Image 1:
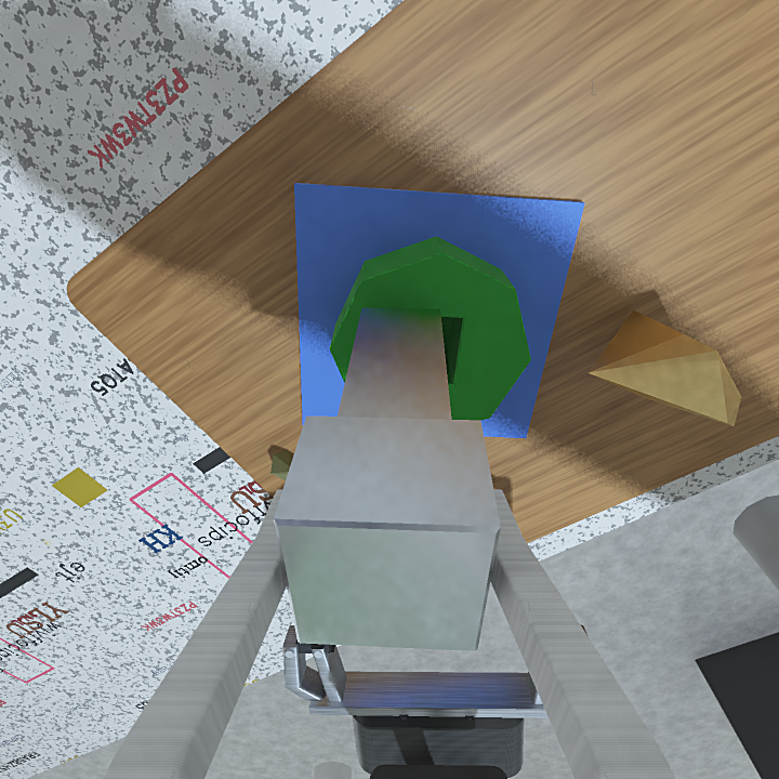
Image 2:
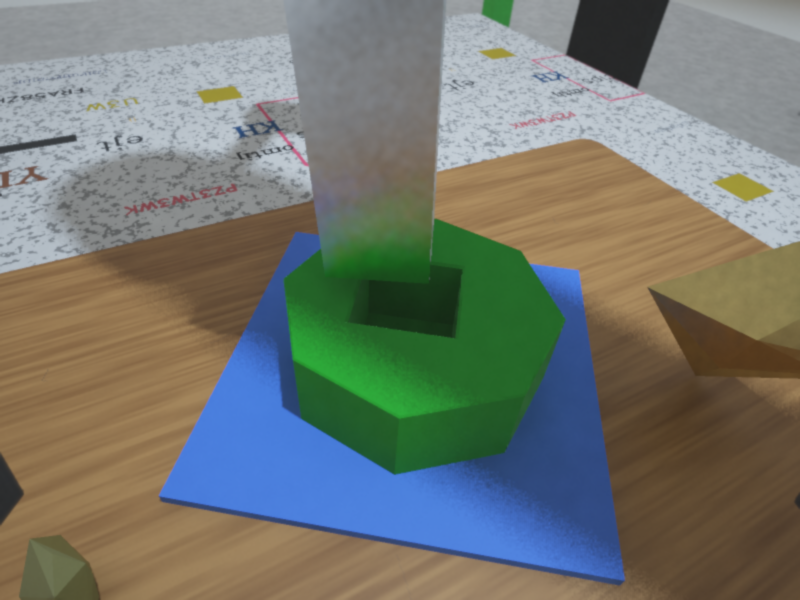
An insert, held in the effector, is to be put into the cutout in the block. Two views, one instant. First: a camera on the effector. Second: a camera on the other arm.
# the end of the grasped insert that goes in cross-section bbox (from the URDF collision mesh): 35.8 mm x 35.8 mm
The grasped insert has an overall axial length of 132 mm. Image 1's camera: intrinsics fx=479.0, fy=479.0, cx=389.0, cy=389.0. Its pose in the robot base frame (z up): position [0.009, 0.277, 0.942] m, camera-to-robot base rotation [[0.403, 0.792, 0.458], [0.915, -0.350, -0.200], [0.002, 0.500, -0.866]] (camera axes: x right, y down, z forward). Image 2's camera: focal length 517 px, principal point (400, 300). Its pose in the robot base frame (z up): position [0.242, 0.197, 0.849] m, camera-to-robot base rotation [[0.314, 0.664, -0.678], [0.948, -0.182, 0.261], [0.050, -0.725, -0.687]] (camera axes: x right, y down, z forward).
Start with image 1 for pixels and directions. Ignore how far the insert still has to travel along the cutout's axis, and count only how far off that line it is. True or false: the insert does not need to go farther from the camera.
False
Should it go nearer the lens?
No
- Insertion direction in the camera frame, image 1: [0.00, -0.50, 0.87]
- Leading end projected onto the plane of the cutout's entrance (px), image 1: (400, 332)
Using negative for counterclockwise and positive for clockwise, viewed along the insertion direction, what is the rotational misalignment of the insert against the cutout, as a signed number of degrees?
-3.5°
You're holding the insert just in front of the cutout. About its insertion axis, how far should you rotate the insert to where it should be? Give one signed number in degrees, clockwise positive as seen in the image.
+3.5°
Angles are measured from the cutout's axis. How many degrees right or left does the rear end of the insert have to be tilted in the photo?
3.1° right.
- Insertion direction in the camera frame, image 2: [-0.05, 0.73, 0.69]
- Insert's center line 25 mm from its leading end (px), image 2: (380, 188)
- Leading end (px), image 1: (400, 343)
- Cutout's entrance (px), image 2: (409, 292)
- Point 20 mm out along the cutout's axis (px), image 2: (412, 249)
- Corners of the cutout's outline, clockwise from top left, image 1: (387, 314), (463, 318), (453, 384), (383, 381)
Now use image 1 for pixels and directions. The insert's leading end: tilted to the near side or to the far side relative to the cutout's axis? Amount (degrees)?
3.2° to the near side
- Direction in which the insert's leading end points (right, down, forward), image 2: [0.00, 0.69, 0.73]
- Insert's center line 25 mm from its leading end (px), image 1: (399, 370)
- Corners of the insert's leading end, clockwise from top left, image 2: (343, 213), (434, 218), (428, 283), (325, 276)
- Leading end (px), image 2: (382, 246)
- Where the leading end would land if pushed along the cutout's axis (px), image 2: (382, 271)
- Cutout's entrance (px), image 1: (421, 351)
